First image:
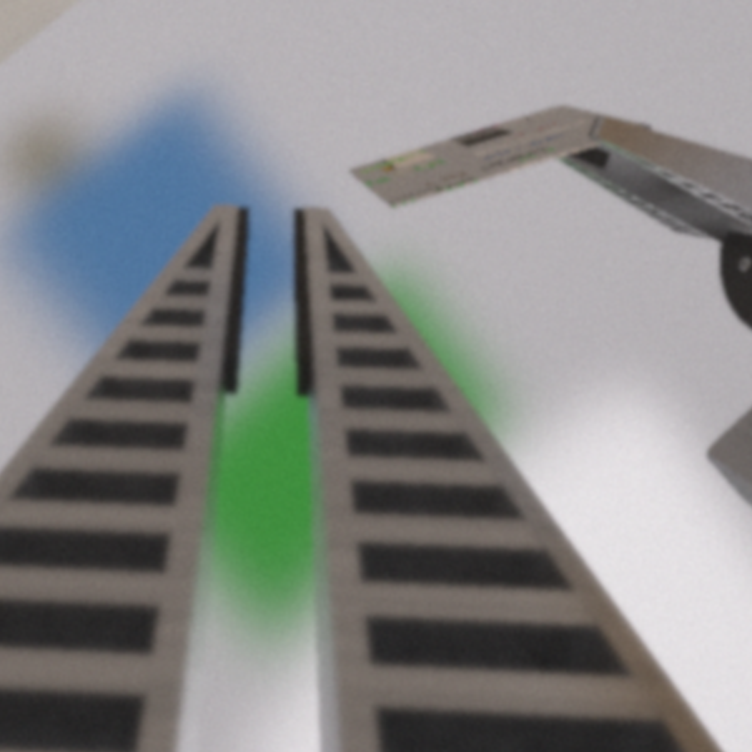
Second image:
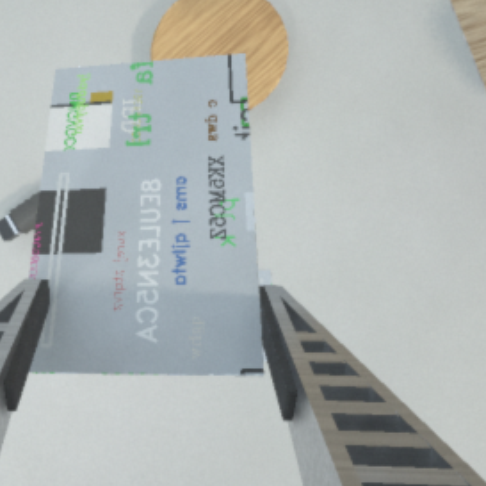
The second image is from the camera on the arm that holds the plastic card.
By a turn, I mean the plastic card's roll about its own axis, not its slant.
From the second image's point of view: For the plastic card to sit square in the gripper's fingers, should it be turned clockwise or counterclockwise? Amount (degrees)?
8° clockwise
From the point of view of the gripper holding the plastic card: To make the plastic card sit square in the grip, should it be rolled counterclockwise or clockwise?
Clockwise
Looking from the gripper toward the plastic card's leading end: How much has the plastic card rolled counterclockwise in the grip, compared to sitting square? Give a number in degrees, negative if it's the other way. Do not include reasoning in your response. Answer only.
8
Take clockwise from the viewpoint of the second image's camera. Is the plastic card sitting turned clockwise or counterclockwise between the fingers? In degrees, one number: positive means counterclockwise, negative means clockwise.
8
